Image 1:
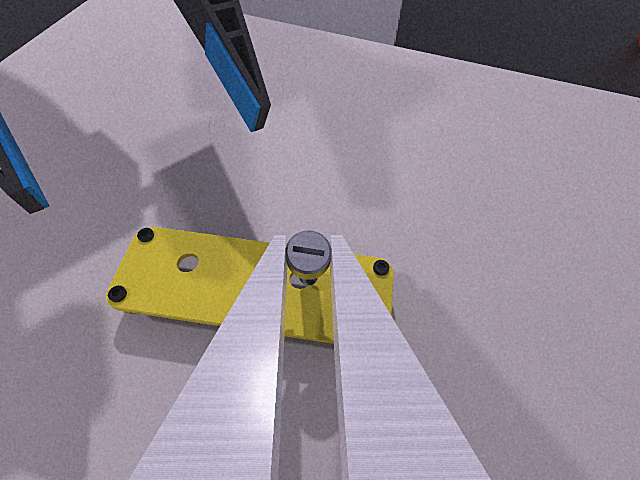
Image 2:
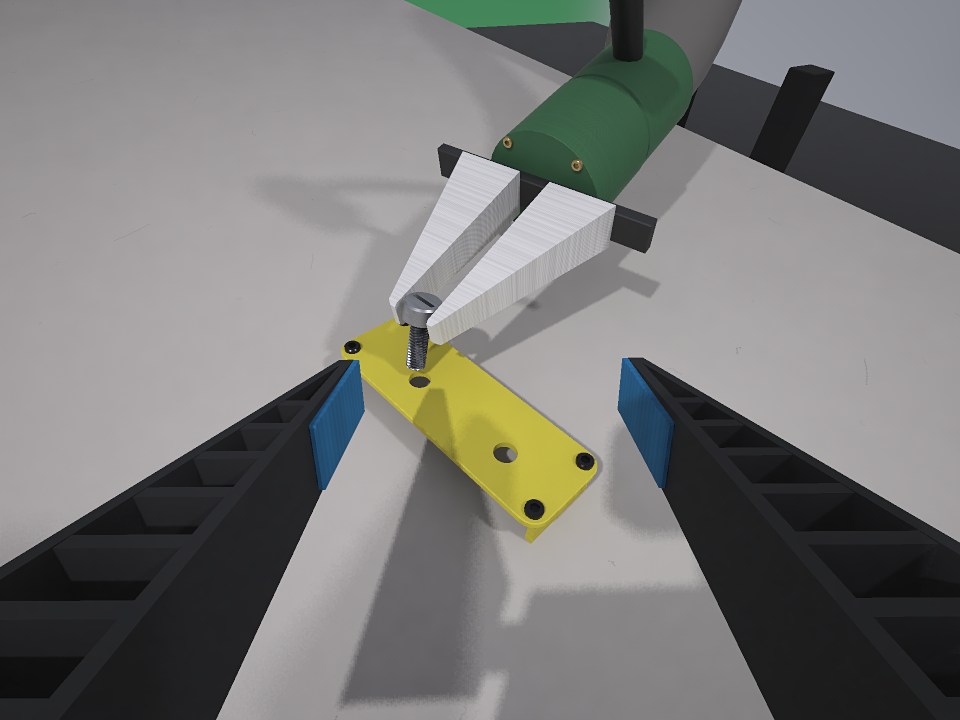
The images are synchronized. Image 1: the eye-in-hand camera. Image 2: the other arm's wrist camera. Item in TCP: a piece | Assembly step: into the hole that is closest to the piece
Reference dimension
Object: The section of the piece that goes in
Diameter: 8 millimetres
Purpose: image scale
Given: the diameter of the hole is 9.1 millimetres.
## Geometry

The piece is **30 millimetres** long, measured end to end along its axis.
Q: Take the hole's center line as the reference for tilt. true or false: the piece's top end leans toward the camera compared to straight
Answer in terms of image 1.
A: true
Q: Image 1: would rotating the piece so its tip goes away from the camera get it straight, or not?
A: no
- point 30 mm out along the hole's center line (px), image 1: (297, 239)
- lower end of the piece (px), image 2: (415, 365)
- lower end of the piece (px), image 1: (308, 276)
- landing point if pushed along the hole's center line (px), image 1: (308, 281)
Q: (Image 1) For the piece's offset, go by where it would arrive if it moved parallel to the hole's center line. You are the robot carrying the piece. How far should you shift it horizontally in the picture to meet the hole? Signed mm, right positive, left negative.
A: -3.4 mm
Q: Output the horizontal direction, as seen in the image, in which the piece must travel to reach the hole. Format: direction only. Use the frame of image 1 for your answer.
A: left
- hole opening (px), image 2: (419, 379)
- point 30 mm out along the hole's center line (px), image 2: (419, 323)
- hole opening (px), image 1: (300, 278)
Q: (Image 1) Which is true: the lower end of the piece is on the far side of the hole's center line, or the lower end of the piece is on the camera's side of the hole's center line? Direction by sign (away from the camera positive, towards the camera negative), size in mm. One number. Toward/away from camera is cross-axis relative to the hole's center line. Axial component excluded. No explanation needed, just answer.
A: -1.6
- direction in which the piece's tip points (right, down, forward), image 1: [-0.03, 0.36, 0.93]
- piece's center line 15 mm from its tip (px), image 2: (419, 334)
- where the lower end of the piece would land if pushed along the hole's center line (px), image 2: (415, 373)
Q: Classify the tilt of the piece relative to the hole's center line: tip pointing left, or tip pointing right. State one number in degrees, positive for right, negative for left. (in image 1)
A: 0
